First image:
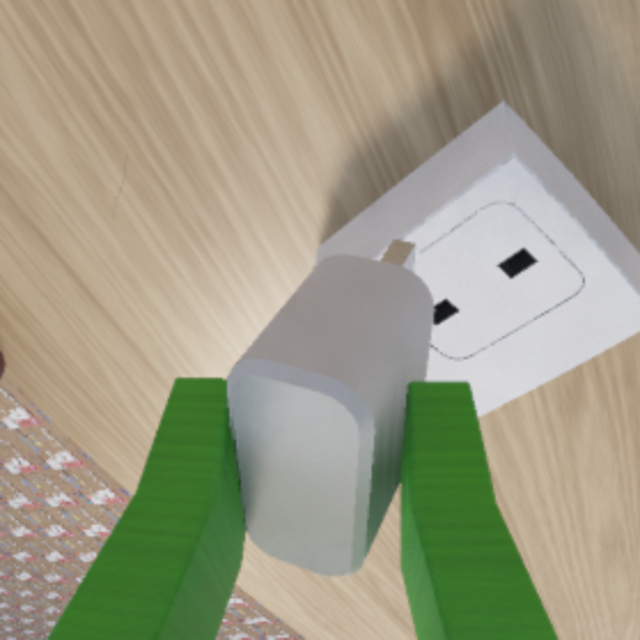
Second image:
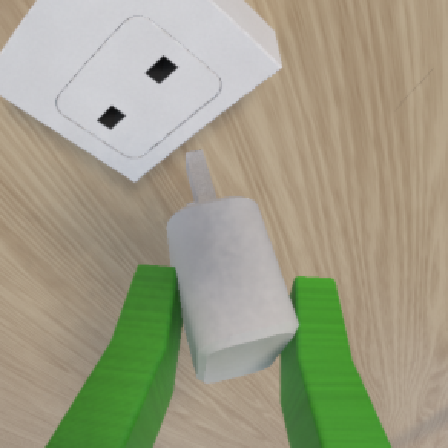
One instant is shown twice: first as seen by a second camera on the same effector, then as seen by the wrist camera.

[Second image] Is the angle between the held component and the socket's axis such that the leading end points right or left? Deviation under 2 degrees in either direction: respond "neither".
left
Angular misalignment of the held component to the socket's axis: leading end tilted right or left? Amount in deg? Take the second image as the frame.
16 degrees left
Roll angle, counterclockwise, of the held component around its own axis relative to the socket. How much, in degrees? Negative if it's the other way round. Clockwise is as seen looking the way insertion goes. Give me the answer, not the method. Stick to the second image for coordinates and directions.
44
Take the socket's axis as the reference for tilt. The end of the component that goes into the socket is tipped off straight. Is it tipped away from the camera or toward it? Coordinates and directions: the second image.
toward
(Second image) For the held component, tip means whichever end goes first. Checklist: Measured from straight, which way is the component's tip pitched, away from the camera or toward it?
The tip is pitched 8° toward the camera.
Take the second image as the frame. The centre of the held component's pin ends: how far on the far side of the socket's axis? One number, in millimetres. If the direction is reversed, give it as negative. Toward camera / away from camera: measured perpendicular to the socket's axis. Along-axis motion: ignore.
10.3
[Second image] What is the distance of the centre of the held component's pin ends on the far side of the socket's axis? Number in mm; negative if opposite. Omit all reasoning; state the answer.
10.3
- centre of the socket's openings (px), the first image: [478, 288]
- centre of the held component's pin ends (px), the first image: [400, 307]
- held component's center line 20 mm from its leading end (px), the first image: [364, 372]
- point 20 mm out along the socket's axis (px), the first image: [481, 356]
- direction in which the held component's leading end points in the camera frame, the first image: [0.39, -0.51, 0.76]
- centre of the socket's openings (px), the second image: [135, 94]
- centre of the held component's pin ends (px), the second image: [193, 184]
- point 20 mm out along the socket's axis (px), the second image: [123, 141]
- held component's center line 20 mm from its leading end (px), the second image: [212, 252]
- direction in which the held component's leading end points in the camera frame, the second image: [-0.26, -0.85, 0.47]
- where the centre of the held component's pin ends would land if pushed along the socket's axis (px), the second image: [196, 132]
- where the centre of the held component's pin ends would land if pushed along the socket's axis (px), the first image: [405, 237]
